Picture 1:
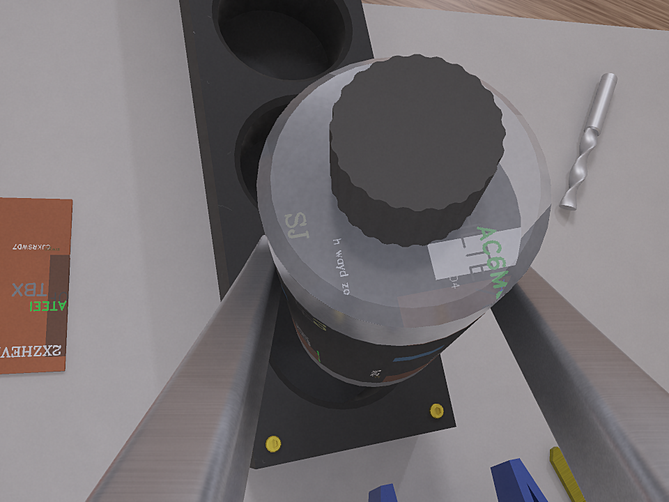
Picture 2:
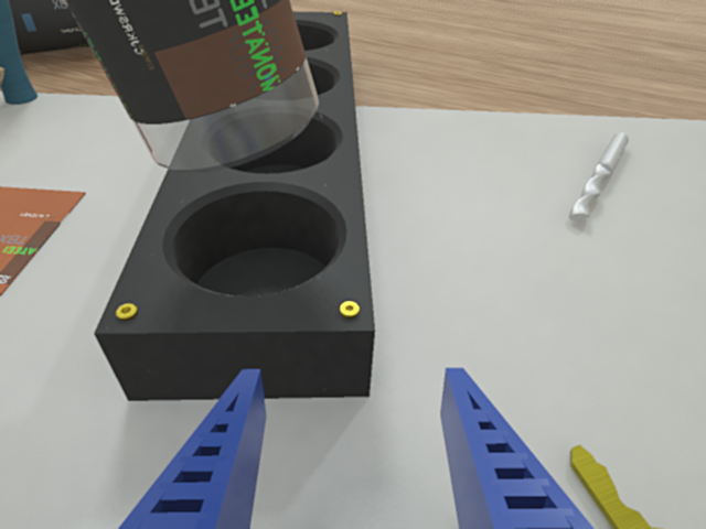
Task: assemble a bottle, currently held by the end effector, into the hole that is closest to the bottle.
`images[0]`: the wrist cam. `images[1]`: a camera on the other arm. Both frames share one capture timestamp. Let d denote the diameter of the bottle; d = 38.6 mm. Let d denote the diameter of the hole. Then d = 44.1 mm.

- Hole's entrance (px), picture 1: x=341, y=325
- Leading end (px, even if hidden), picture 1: x=370, y=308
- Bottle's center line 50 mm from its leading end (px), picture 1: x=387, y=245
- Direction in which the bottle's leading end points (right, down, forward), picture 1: [0.00, 0.31, 0.95]
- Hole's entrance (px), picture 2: x=256, y=231
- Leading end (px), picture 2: x=238, y=132
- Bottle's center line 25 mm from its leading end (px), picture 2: x=189, y=14
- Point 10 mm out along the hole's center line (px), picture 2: x=252, y=200
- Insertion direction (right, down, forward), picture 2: [-0.02, 0.74, 0.68]
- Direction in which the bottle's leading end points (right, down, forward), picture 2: [0.24, 0.75, 0.62]
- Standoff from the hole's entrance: 0.0293 m
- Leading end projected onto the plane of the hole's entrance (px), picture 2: x=253, y=233
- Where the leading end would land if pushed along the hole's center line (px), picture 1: x=339, y=328
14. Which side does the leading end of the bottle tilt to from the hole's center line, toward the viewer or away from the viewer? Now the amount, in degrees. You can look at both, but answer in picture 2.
Toward, 7 degrees
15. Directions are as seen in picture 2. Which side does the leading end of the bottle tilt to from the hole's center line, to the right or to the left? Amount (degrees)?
Right, 14 degrees
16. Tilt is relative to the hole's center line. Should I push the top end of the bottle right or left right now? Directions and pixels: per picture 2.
Right
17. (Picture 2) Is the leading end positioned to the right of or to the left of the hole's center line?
Left
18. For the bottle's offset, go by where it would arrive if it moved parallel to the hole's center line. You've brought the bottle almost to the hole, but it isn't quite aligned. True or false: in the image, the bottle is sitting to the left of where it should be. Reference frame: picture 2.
True
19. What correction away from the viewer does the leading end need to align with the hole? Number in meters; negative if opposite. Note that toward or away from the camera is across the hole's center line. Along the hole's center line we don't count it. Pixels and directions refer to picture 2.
0.0007
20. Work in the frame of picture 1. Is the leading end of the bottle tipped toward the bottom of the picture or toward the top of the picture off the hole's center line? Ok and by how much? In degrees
Down, 1 degree
